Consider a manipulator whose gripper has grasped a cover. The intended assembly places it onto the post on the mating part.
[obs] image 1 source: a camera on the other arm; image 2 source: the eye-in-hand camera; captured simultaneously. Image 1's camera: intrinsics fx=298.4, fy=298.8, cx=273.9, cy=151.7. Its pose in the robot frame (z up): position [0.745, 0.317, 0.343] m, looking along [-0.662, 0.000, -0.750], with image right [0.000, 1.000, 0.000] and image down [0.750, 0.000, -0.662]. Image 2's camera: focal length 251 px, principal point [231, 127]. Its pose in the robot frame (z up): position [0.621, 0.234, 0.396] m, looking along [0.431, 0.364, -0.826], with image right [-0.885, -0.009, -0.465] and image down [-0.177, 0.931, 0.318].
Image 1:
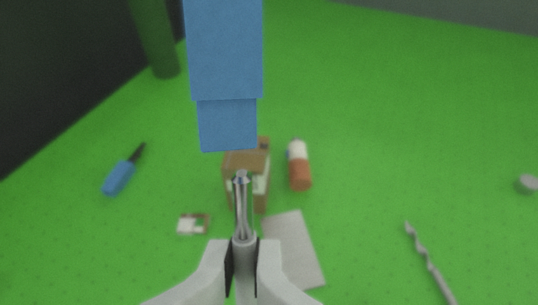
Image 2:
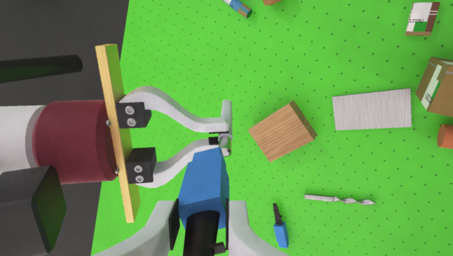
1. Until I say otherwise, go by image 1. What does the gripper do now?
Turn the cover 15° clockwise, as seen from its rear end. Shift the cover 3.8 mm to the right and 7.5 mm further from the camera. Then push it straight on.

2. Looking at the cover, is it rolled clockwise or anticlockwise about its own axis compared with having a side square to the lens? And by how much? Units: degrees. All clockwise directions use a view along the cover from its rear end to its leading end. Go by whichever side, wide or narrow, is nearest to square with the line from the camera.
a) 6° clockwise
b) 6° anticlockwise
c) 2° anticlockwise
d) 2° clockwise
b

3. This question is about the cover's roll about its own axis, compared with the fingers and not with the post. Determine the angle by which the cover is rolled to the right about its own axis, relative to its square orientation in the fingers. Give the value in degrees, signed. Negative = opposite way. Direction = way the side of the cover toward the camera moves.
15
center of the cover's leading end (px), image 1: [226, 140]
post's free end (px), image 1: [241, 173]
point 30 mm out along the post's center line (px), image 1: [237, 69]
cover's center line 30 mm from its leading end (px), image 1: [219, 14]
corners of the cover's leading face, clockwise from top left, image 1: [198, 134], [246, 131], [258, 148], [200, 153]
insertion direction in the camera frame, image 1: [0.00, 0.93, 0.36]
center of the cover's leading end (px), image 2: [210, 159]
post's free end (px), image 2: [224, 153]
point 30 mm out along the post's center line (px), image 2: [223, 180]
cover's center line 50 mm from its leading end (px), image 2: [202, 221]
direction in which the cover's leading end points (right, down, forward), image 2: [-0.02, -0.37, 0.93]
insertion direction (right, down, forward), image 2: [0.00, -0.36, 0.93]
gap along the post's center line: 12.8 mm
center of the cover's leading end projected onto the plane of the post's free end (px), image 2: [211, 149]
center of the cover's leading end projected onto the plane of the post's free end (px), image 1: [228, 185]
